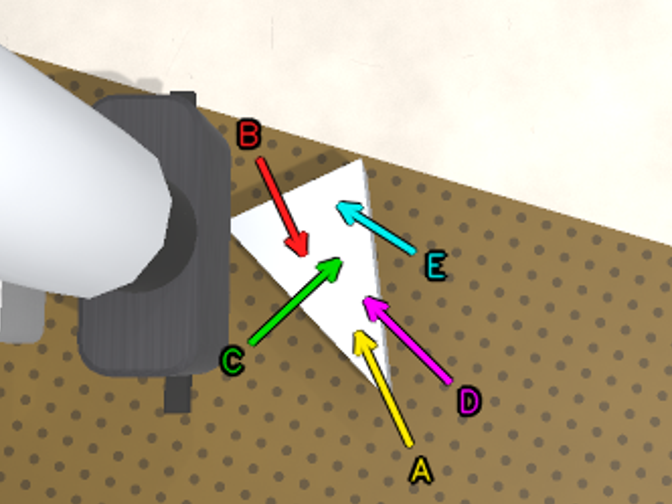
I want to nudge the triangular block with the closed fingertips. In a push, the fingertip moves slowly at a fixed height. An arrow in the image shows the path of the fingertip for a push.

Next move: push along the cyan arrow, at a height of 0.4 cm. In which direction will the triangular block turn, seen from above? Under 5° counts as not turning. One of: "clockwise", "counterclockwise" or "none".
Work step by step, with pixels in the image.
The push goes from (412, 251) to (341, 206).
In the image, it goes mostly left.
The center of mass is at (328, 264). Projected to the push's height, it's at (332, 267).
The push's line passes above the center of mass.
Pushing left, above the center of mass, turns it counterclockwise.
Answer: counterclockwise
